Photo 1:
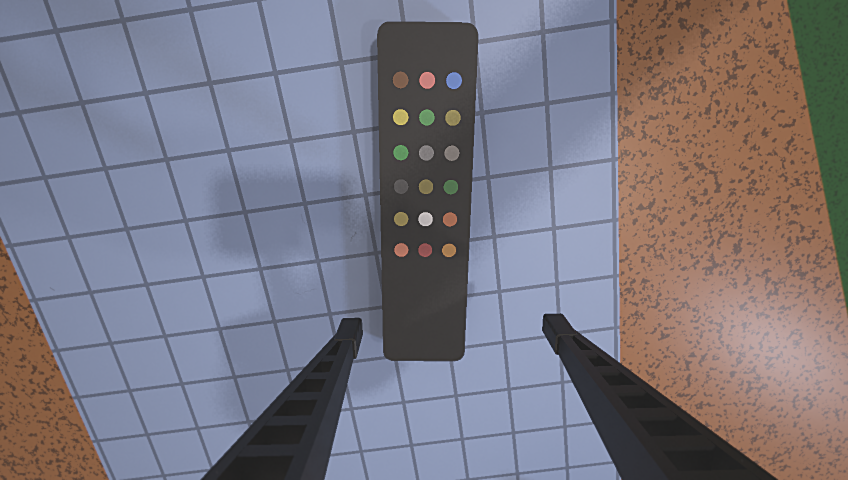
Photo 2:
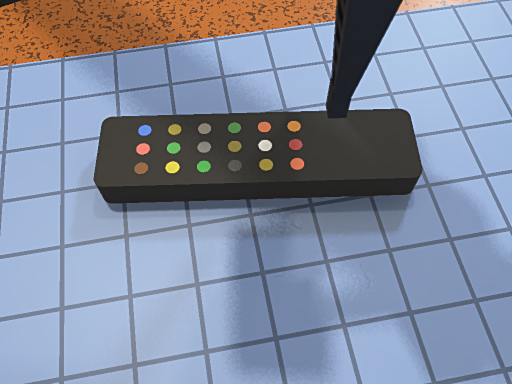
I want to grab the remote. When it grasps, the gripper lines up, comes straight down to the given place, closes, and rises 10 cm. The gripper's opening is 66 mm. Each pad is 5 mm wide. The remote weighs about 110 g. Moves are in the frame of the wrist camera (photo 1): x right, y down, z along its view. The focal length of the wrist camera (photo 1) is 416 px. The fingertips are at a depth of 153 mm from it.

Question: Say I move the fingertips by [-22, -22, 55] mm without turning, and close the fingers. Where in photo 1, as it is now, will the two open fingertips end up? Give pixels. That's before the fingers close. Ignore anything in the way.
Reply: [334, 259] and [466, 257]

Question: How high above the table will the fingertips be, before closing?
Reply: 20 mm

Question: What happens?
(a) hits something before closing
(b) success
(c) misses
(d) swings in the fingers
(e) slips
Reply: c

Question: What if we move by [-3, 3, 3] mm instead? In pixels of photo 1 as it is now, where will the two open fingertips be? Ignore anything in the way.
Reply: [356, 333] and [533, 329]

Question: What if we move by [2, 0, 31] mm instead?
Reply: [377, 311] and [526, 308]

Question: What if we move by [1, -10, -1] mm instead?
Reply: [365, 299] and [546, 295]

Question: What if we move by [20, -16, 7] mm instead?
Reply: [417, 282] and [588, 278]

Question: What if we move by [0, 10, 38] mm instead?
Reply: [374, 331] and [518, 328]

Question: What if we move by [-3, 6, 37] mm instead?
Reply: [368, 322] and [513, 318]

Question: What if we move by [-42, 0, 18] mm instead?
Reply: [267, 317] and [428, 313]
